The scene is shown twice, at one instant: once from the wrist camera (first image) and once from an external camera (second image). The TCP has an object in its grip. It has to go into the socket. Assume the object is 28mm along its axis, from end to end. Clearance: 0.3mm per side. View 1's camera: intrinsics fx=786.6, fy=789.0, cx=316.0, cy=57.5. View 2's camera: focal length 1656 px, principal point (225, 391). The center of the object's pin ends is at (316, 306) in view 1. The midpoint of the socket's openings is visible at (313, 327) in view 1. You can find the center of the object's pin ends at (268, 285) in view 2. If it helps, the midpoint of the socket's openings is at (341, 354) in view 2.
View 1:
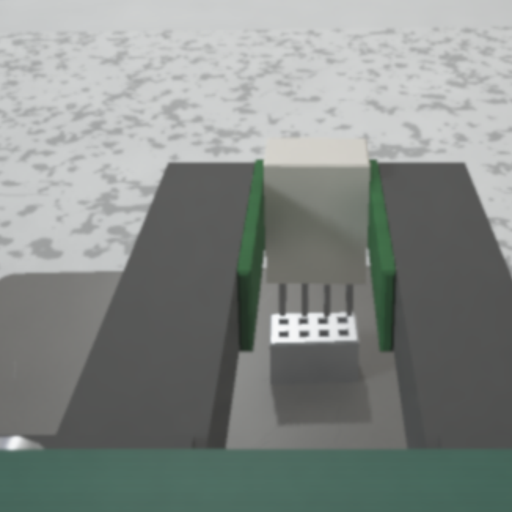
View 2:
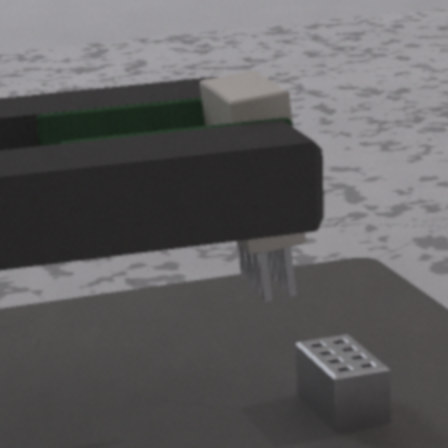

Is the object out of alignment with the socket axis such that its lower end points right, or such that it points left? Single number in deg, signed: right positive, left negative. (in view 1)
0
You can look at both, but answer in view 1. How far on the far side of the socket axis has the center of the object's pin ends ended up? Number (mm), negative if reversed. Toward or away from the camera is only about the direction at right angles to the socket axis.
-10.7
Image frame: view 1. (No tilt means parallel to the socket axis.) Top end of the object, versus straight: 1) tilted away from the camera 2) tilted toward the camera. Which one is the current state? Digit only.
2
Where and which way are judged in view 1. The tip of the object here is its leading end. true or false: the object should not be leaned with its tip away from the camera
true
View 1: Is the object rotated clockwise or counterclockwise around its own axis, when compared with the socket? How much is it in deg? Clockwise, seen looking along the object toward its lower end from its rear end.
clockwise, 2°
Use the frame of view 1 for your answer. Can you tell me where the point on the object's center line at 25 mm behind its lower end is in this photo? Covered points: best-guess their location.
(316, 170)
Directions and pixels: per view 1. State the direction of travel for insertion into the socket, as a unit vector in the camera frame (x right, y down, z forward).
[0.00, 0.95, 0.31]
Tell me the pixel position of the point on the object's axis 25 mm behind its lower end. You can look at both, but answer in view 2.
(246, 110)
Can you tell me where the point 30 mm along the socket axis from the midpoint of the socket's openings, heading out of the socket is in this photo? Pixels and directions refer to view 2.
(338, 149)
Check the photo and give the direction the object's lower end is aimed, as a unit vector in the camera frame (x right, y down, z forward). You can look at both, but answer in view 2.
[0.13, 0.91, 0.40]
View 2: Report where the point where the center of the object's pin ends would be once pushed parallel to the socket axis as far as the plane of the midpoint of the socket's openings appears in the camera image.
(271, 365)
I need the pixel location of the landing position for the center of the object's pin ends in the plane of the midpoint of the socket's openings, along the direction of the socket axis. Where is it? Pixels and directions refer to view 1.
(316, 368)
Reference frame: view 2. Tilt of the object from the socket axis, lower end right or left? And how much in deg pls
right, 5°
